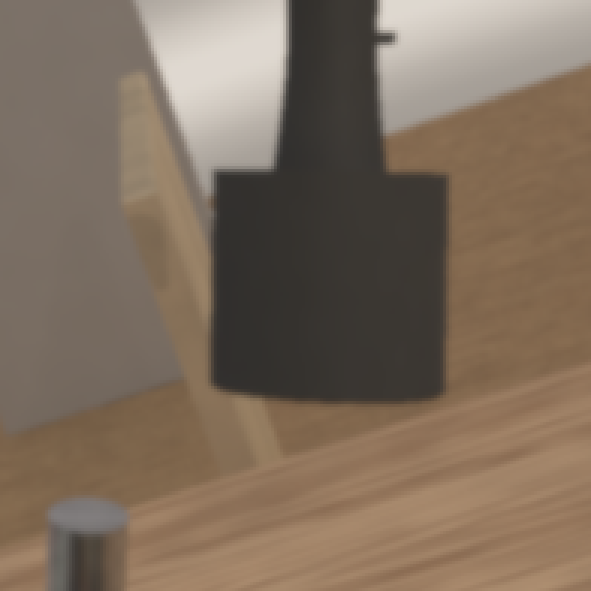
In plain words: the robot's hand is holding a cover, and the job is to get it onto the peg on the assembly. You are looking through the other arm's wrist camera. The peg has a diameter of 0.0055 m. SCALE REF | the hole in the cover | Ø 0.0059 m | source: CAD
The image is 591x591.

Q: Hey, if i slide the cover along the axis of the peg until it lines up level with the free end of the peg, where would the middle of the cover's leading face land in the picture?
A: (321, 448)

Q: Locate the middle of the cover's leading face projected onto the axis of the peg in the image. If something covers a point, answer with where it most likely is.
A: (91, 449)

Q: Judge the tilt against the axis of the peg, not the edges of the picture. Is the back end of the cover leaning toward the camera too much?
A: No

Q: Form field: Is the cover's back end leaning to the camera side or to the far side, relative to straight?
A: The back end leans 14° to the far side.

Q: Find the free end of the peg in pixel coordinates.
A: (88, 514)

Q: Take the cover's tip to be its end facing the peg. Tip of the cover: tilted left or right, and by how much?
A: Right by 2°

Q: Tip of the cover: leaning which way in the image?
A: Right

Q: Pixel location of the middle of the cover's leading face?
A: (326, 389)

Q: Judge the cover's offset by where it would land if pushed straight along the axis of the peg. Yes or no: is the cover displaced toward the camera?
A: No

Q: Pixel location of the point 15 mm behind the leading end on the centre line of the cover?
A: (329, 189)

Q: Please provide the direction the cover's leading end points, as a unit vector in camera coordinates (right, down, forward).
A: [-0.02, 1.00, -0.01]
